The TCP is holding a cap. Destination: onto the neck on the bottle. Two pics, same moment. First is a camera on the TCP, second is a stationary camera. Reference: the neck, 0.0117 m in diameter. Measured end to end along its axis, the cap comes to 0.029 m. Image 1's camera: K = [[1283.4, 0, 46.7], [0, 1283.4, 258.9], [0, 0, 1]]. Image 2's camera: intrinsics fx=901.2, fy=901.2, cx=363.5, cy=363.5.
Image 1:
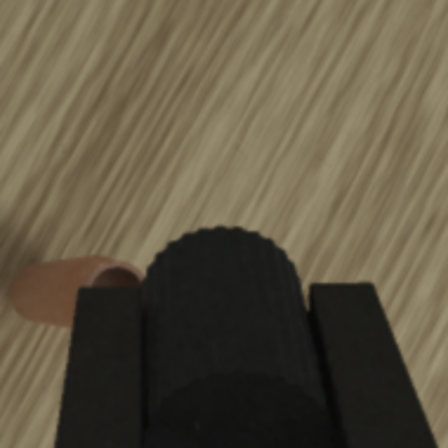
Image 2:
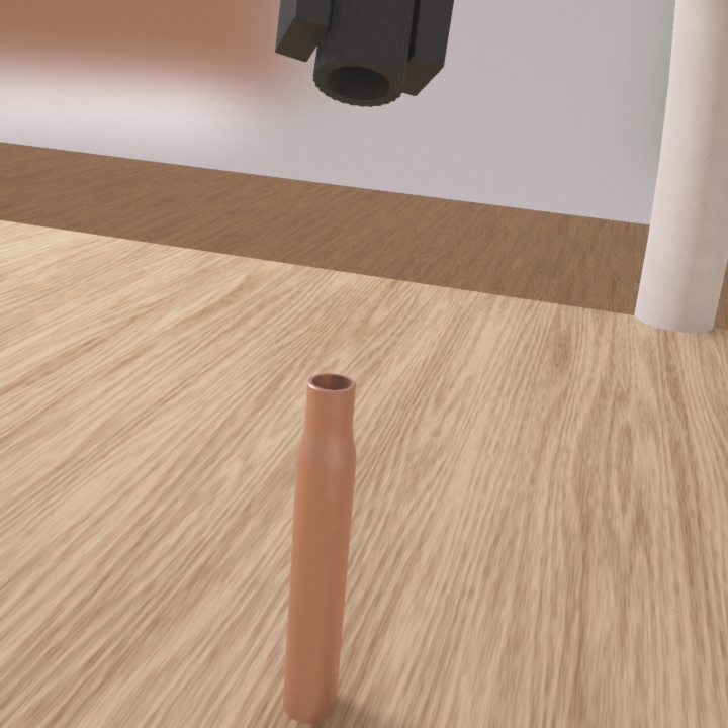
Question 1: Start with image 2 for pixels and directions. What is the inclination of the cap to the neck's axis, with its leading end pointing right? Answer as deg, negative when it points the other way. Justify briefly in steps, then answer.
Leading end at (358,83)
10 mm back along its center line: (363,41)
If it were straight, that would be at (362,33)
The difference has a component of 2.7 px right
At about 4.72 px/mm, that's 2.7 / 4.72 = 0.6 mm
Its back end leans asin(0.6 / 10) = 3° that way, so its leading end points left
Answer: -3

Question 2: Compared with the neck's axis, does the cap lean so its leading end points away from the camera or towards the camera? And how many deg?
towards, 34°

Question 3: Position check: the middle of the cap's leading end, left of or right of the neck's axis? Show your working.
Leading end at (358,83), neck at (331,382)
Gap along the axis ≈ 68.9 mm
Pushed straight on, it lands at (337,382)
Its miss has a component of 5.4 px right
Scale that way ≈ 4.16 px/mm
Offset = 5.4 / 4.16 = 1.3 mm
Answer: right
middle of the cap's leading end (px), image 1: (220,295)
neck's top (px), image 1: (117,294)
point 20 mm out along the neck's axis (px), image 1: (142,294)
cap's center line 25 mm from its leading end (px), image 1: (234,421)
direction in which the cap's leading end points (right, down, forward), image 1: [0.06, -0.51, 0.86]
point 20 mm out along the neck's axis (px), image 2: (337,302)
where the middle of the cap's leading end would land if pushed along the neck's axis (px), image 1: (109,293)

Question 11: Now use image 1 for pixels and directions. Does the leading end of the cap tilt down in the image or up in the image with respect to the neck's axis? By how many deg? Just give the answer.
up, 32°

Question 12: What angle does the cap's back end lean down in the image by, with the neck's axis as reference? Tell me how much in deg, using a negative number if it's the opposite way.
32

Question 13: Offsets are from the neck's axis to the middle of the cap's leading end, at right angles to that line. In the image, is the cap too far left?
Yes

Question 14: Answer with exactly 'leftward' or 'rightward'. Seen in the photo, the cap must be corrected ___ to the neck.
rightward
